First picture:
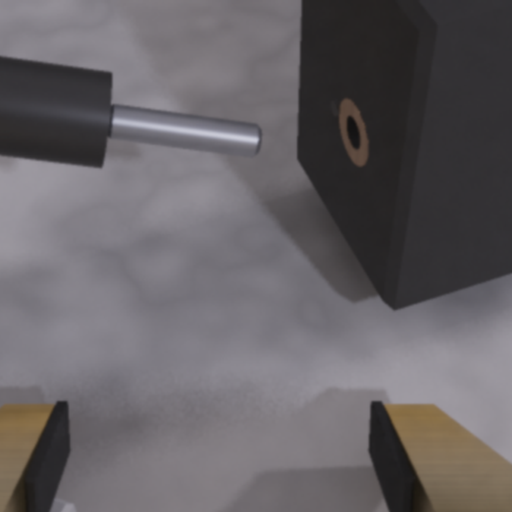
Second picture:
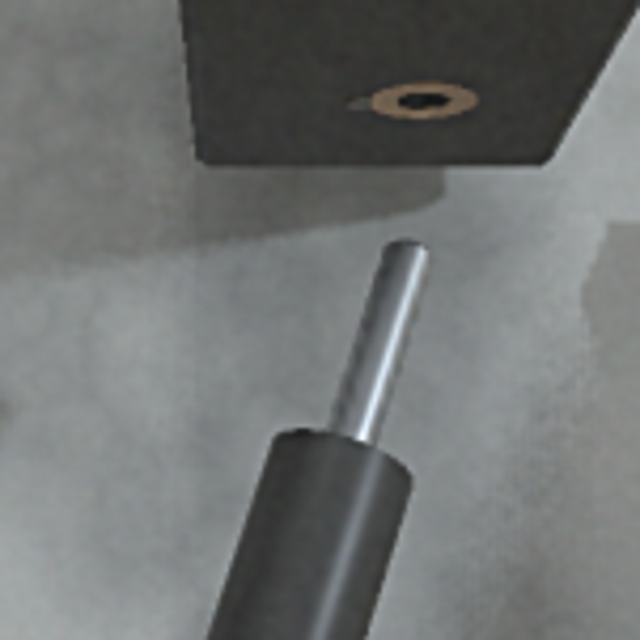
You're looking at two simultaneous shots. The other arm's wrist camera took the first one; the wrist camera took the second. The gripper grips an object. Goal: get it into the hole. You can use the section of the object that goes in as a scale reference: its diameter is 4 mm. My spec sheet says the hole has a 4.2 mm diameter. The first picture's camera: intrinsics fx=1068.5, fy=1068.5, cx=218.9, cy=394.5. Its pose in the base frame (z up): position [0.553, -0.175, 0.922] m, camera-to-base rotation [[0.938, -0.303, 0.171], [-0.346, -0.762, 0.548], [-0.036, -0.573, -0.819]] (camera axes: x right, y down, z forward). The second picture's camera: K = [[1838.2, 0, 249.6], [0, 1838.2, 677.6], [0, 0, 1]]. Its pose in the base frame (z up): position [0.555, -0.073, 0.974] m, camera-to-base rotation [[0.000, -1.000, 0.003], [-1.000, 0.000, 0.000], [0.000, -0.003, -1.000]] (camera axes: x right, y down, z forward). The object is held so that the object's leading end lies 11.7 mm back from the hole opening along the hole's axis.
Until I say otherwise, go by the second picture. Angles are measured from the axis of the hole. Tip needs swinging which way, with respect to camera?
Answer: Toward the camera.
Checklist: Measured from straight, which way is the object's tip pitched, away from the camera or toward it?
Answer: The tip is pitched 16° away from the camera.
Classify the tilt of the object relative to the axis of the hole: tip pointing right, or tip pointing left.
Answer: right
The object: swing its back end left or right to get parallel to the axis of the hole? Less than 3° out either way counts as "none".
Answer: right
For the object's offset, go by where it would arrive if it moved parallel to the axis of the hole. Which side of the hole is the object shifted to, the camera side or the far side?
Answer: The camera side, 1.9 mm.
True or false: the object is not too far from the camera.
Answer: True
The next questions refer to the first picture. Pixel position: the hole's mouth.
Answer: (353, 132)
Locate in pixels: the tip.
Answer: (259, 141)
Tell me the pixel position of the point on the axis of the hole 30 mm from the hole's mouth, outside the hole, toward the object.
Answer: (115, 200)
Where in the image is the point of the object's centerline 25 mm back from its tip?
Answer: (44, 112)
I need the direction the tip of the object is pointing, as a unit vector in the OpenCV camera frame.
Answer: [0.98, 0.09, 0.19]
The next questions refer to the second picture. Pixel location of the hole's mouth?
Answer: (423, 100)
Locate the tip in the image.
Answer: (411, 249)
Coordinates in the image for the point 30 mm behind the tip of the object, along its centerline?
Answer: (293, 615)
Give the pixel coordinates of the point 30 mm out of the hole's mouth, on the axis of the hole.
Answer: (423, 495)
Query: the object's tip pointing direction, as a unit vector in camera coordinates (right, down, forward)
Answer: [0.30, -0.92, 0.24]
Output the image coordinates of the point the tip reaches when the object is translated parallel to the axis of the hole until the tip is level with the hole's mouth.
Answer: (411, 93)
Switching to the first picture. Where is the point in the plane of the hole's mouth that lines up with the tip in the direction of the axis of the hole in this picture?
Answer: (350, 115)
